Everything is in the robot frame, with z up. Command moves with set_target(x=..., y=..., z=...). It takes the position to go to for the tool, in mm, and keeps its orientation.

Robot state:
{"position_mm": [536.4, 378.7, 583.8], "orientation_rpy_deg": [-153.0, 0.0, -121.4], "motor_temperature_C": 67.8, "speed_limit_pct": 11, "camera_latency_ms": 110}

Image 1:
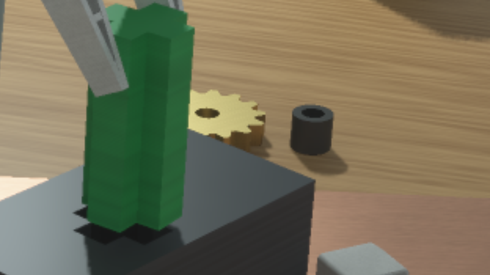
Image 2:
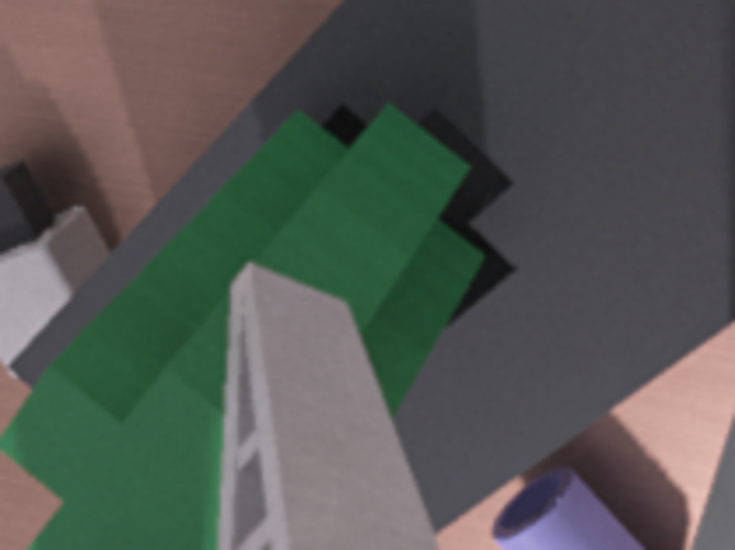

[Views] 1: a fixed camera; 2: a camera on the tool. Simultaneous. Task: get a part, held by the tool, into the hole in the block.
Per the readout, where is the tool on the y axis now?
378.7

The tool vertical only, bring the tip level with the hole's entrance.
set_target(x=536.4, y=378.7, z=579.0)

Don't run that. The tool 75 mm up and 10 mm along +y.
set_target(x=536.4, y=388.7, z=658.8)
